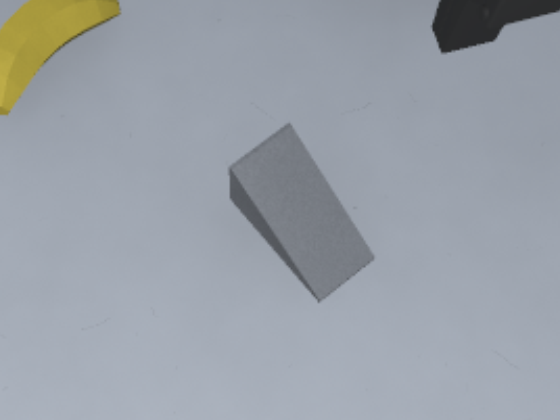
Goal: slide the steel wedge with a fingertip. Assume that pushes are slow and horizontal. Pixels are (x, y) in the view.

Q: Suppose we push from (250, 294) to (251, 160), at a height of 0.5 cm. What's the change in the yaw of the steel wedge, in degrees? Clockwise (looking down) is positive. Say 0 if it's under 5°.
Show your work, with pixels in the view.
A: In the view, it goes mostly up.
The center of mass is at (290, 204). Projected to the push's height, it's at (289, 210).
The push's line passes left of the center of mass.
Pushing up, left of the center of mass, turns it clockwise.
Answer: 35
